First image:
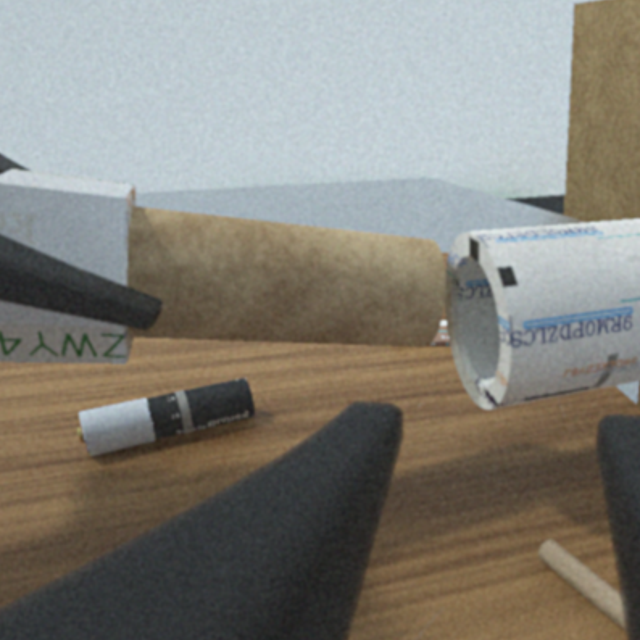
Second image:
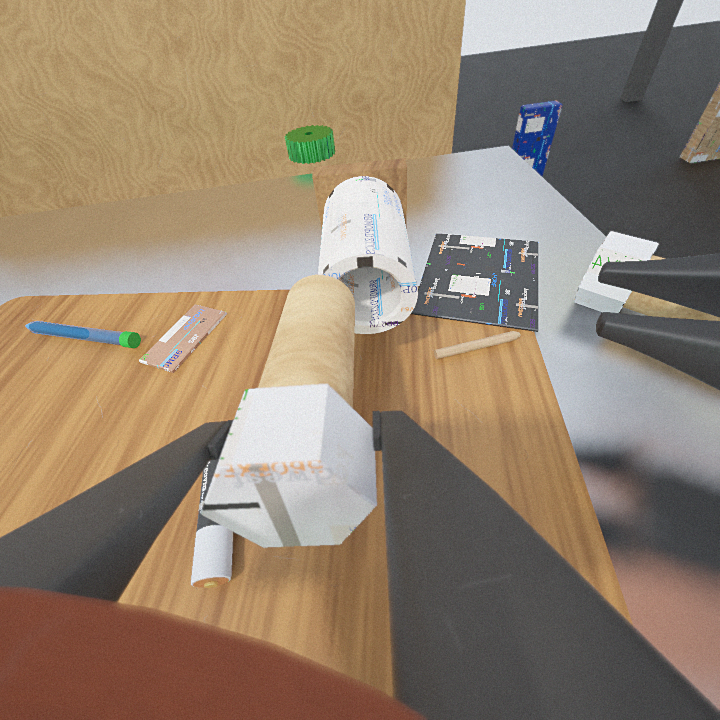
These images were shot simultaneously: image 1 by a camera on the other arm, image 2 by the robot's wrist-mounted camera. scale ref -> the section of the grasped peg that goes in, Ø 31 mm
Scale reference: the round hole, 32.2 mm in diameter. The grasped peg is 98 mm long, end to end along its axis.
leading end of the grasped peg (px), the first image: [426, 293]
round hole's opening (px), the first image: [473, 322]
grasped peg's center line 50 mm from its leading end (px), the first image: [238, 279]
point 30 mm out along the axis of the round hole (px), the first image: [361, 337]
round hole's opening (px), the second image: [367, 298]
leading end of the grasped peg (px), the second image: [321, 306]
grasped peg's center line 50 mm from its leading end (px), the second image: [308, 380]
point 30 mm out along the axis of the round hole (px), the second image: [369, 345]
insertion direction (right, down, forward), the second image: [-0.02, -0.76, 0.65]
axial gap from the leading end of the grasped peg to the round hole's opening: 6 mm
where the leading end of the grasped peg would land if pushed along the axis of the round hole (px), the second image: [321, 297]
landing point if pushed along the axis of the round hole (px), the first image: [447, 291]
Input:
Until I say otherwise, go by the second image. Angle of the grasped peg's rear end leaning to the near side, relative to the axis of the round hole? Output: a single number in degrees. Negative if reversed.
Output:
10.2
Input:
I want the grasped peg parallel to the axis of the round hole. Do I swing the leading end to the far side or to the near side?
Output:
near side
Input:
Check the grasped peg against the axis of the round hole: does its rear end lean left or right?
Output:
left
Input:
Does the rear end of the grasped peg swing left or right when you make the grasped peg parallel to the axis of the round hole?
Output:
right
